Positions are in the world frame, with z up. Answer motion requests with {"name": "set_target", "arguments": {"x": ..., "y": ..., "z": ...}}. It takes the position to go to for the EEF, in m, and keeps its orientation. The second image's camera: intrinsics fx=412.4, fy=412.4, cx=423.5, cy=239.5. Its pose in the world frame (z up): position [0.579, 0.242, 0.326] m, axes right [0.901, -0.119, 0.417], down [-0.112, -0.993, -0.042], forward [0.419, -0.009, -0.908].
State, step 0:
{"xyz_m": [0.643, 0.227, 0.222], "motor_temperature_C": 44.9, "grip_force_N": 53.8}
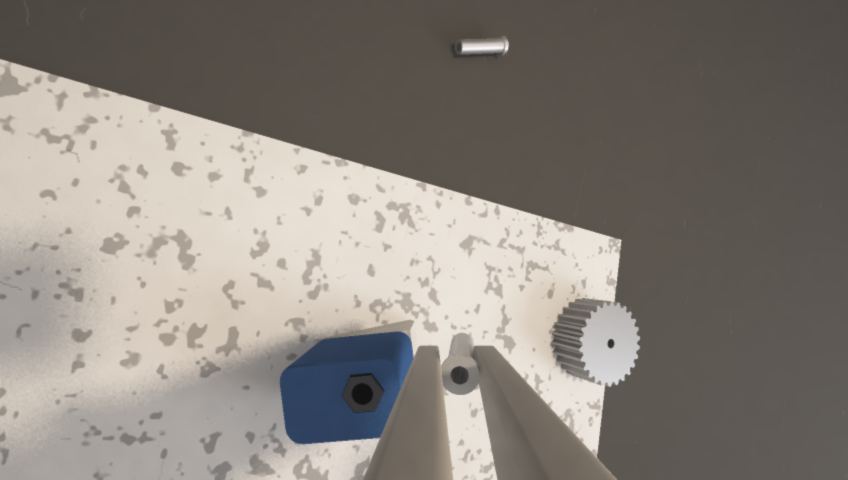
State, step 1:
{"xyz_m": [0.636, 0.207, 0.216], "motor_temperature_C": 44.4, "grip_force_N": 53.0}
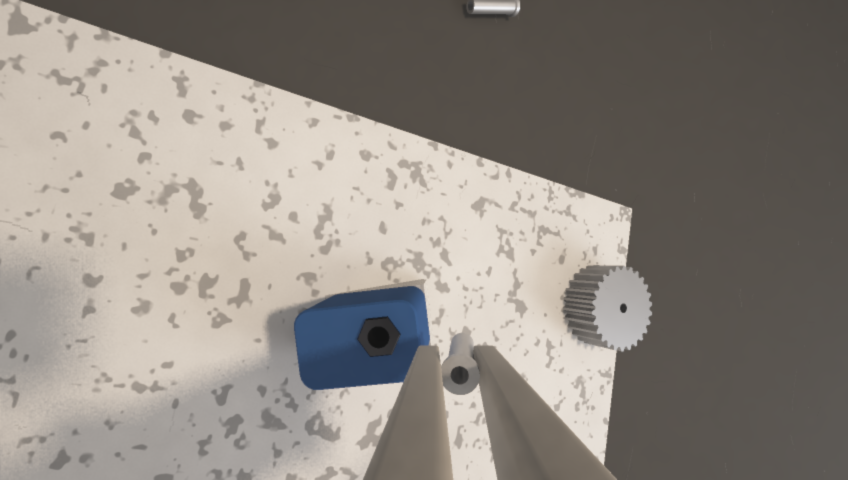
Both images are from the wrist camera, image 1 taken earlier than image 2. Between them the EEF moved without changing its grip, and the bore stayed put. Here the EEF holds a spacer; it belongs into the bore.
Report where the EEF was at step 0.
[0.643, 0.227, 0.222]
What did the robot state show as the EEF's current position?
[0.636, 0.207, 0.216]
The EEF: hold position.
{"name": "set_target", "arguments": {"x": 0.636, "y": 0.207, "z": 0.216}}
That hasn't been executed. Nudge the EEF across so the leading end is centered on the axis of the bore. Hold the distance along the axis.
{"name": "set_target", "arguments": {"x": 0.610, "y": 0.210, "z": 0.201}}
